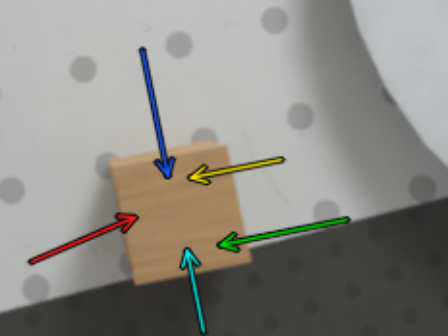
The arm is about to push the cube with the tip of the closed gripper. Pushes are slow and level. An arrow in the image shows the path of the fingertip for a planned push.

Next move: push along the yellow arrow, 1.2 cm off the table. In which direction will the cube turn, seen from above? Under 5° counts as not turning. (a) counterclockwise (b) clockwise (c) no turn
a
